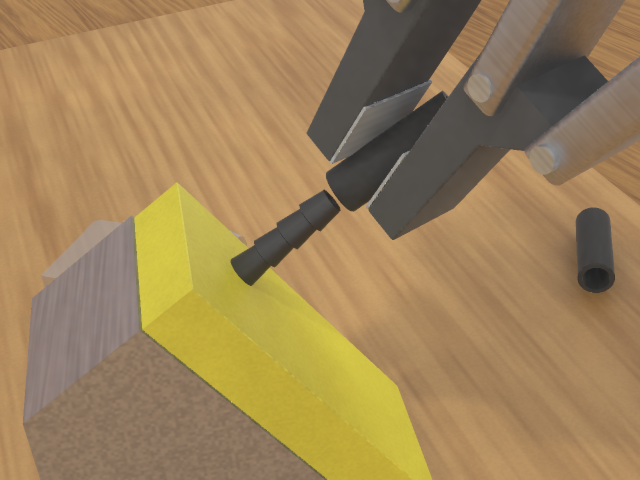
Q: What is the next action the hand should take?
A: Tilt the held hose's rear end 4 degrees toward the top of the picture and 3 degrees to the far side, pivoting on its leading end. Shift the held hose 8.3 mm to the near side. Then push it straight on.

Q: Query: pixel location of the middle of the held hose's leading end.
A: [339, 192]

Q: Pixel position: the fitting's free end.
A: [332, 200]

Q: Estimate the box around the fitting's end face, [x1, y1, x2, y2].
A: [323, 189, 340, 210]

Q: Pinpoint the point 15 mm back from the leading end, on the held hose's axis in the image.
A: [402, 148]

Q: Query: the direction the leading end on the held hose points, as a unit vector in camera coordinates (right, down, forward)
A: [-0.80, 0.54, 0.26]

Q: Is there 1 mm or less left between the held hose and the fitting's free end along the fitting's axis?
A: yes

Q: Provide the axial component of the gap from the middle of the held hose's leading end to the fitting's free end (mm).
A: 0.5 mm

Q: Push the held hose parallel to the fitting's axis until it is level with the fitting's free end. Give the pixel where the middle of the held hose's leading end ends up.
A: [337, 194]

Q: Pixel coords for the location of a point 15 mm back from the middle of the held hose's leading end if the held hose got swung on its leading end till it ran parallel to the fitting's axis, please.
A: [399, 144]

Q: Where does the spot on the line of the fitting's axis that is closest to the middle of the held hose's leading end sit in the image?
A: [334, 198]

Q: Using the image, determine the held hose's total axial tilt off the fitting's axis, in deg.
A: 5 degrees
